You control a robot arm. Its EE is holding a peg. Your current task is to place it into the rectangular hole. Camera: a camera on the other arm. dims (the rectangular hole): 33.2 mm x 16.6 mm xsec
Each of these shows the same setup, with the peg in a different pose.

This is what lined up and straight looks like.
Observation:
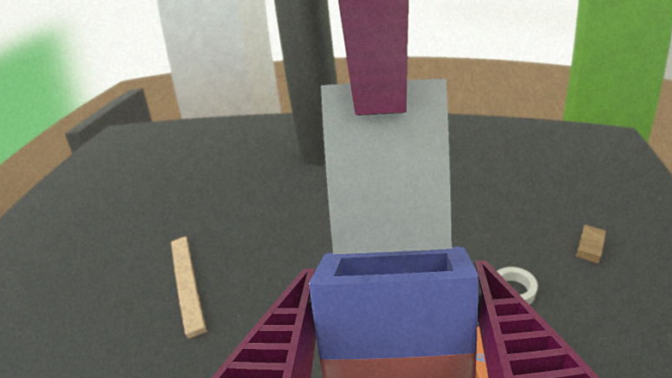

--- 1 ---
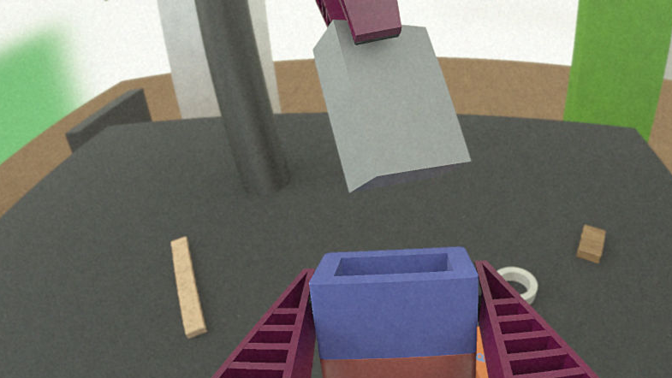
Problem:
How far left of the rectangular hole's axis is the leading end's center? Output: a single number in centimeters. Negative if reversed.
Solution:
-0.64

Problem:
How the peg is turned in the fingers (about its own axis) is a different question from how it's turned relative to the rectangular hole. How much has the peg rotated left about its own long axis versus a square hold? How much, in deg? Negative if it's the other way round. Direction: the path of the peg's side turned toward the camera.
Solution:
-25.7

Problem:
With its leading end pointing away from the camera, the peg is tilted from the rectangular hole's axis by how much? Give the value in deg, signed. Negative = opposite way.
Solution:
-16.1

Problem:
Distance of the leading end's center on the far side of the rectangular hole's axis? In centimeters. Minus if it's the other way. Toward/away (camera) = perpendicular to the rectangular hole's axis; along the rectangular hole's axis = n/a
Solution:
-0.06

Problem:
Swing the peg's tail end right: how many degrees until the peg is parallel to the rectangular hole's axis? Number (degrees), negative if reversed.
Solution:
13.2
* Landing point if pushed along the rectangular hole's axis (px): (415, 263)
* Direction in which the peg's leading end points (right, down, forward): [0.28, 0.96, -0.04]
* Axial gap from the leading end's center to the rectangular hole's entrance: 2.55 cm

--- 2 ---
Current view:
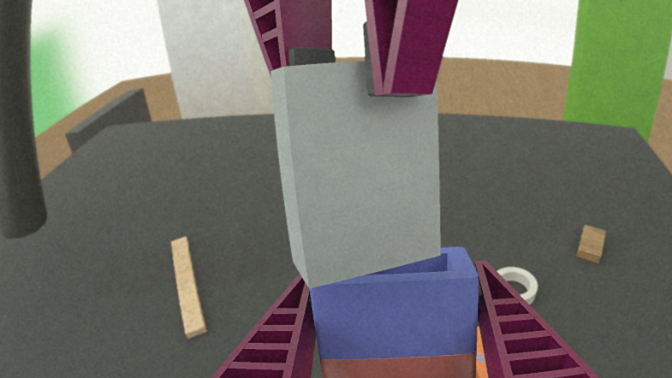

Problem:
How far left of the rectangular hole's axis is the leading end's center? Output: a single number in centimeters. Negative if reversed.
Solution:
0.73

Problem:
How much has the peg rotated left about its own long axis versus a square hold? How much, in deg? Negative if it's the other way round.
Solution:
23.9

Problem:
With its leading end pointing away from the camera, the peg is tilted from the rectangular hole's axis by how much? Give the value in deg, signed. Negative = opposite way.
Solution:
6.8

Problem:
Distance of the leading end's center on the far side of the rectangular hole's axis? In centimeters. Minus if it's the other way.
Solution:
-2.08
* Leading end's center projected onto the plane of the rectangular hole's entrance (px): (368, 292)
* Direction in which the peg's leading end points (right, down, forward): [0.04, 0.94, 0.35]
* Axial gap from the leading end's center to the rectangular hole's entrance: 0.88 cm

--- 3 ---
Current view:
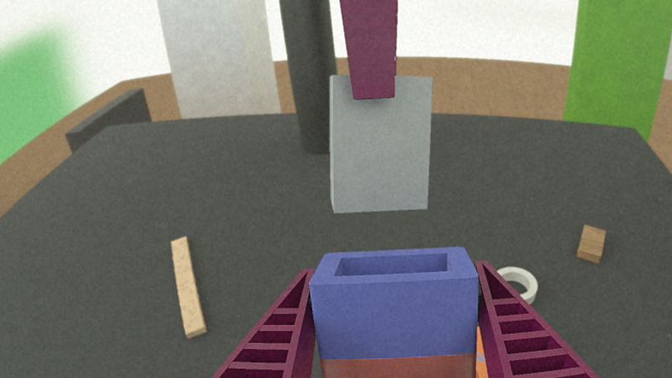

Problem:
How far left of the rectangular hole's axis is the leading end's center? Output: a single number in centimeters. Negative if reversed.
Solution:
0.40

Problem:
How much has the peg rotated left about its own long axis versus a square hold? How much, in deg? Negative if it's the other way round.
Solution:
-12.9

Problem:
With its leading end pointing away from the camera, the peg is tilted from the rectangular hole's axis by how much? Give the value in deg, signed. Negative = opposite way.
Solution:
5.8

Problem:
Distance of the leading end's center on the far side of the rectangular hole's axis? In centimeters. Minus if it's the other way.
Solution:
3.10

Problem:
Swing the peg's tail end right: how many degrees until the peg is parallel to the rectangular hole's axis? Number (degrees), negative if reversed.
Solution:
-3.8
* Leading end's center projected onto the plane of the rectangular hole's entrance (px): (379, 237)
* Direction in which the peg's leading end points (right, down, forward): [-0.03, 0.94, 0.33]
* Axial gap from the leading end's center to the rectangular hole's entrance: 1.23 cm
